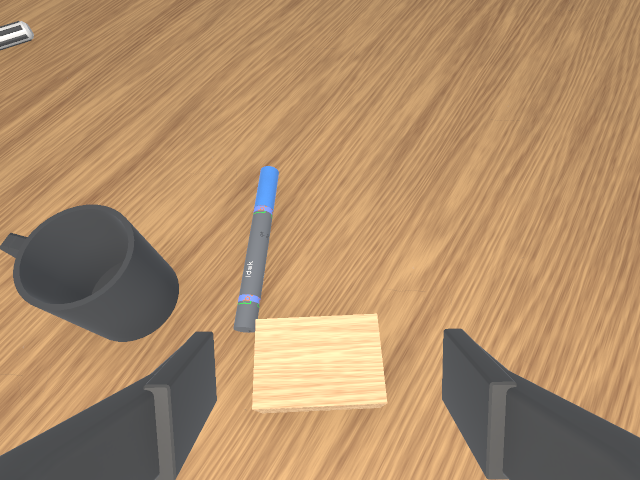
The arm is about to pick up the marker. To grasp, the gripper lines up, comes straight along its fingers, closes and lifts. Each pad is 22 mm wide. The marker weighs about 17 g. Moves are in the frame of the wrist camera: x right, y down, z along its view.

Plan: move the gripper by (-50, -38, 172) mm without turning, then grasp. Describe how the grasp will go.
It's held firmly, and lifts cleanly.

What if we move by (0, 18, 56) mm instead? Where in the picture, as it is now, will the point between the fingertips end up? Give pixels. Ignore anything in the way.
(325, 363)

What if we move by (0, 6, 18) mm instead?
(327, 365)
